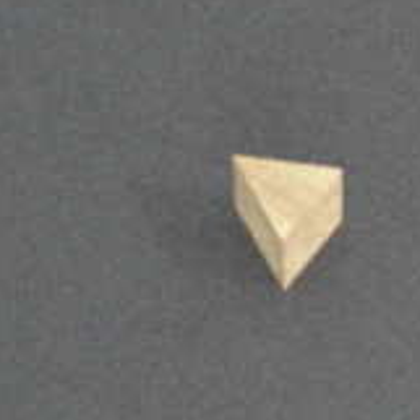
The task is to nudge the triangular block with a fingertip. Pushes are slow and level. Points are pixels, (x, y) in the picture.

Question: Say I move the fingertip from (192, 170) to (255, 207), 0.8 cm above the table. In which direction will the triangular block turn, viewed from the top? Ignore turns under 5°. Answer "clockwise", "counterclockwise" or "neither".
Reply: neither
